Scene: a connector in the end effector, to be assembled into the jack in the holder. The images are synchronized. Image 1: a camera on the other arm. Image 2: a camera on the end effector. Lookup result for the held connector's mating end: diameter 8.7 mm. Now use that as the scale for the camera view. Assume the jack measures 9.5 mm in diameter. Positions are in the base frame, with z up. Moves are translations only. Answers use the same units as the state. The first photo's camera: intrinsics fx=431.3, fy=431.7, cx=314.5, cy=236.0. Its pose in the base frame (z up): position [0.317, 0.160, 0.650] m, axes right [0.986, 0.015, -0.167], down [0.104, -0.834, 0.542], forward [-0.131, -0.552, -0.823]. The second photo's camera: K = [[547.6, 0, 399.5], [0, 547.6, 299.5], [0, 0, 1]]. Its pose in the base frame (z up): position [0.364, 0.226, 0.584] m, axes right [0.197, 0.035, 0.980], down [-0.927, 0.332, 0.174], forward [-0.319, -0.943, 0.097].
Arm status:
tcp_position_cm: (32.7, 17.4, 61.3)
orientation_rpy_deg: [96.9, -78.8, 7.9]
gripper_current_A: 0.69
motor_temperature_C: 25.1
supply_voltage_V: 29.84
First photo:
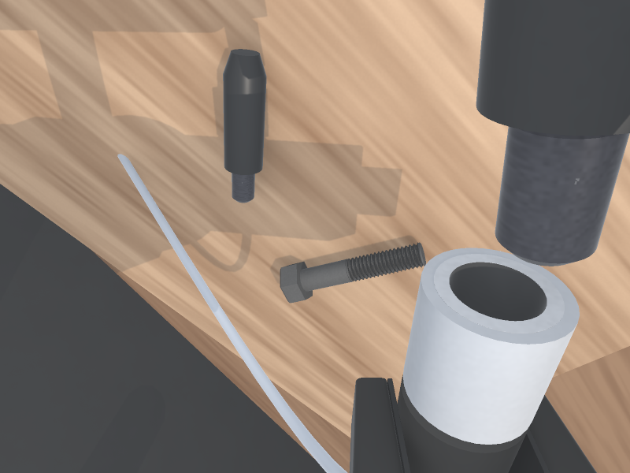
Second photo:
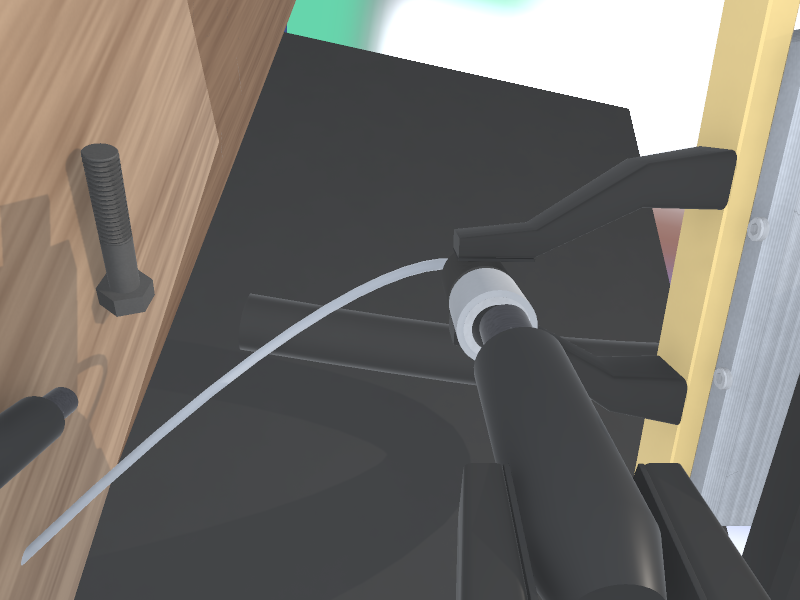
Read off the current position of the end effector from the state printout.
(32.7, 17.4, 61.3)
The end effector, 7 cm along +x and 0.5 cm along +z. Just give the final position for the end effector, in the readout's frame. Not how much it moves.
(39.7, 17.4, 61.8)
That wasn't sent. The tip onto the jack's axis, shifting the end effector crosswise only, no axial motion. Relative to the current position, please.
(-0.3, 0.0, 0.1)
